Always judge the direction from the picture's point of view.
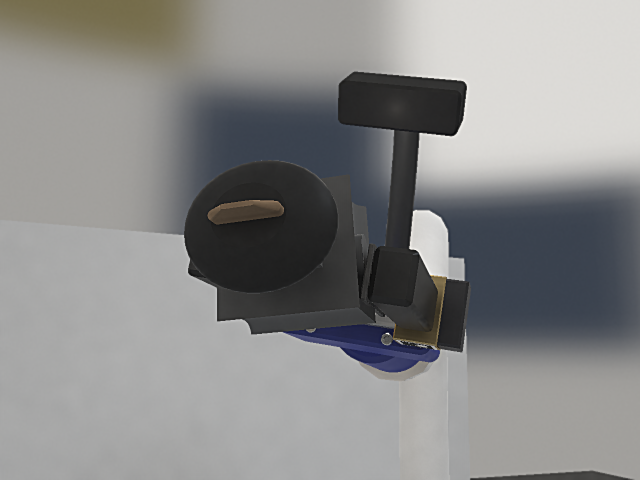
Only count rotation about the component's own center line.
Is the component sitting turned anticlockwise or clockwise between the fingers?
anticlockwise
